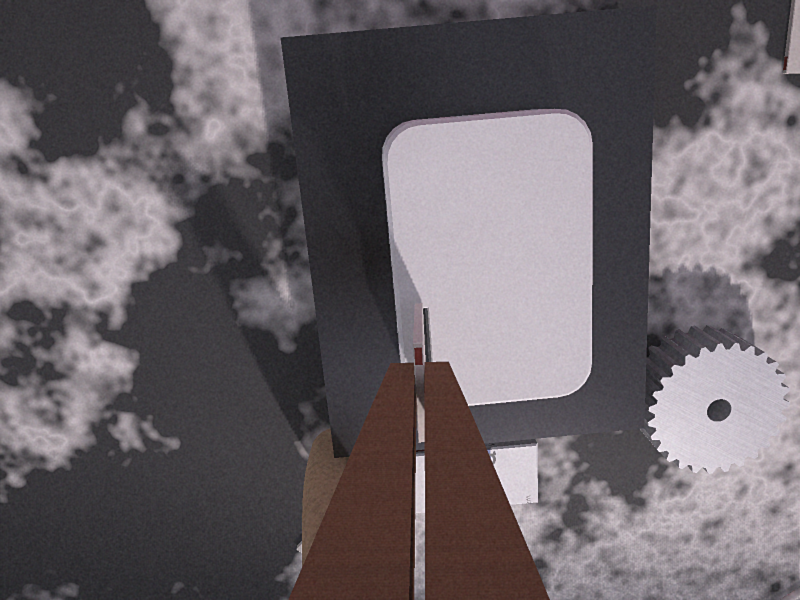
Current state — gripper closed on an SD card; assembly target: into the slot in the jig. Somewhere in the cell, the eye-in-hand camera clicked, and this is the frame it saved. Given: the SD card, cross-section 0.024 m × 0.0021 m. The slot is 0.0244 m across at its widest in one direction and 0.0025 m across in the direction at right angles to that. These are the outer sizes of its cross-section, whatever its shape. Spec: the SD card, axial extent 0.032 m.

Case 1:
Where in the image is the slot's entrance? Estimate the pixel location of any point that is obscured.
(426, 351)

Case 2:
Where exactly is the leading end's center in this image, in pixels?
(420, 345)

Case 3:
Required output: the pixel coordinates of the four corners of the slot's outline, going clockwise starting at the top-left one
(418, 309), (427, 308), (433, 391), (425, 392)

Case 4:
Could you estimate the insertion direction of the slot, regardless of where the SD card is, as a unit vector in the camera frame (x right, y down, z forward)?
[-0.04, -0.28, 0.96]

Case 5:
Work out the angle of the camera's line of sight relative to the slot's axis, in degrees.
22 degrees

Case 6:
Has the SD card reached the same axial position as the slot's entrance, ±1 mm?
yes

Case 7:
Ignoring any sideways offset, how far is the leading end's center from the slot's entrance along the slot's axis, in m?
0.0005 m

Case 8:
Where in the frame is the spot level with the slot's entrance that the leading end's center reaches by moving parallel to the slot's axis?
(420, 345)

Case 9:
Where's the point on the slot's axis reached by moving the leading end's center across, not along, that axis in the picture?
(426, 351)

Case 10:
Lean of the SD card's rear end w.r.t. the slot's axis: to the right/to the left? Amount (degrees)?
left, 4 degrees

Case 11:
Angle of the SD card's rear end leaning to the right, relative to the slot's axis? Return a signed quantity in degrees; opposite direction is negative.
-4

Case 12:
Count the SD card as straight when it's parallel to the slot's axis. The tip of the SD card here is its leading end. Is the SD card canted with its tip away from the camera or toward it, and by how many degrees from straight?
Tip away from the camera, 2°

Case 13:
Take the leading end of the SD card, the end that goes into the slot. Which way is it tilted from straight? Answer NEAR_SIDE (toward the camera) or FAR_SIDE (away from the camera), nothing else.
FAR_SIDE

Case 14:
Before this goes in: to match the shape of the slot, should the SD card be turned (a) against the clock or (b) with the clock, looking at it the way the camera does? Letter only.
a

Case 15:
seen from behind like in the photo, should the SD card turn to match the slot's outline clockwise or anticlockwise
anticlockwise

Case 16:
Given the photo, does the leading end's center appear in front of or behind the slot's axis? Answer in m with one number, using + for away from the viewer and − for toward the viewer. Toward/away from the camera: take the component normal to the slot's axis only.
-0.0021

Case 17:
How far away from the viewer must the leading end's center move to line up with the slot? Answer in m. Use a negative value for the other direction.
0.0021
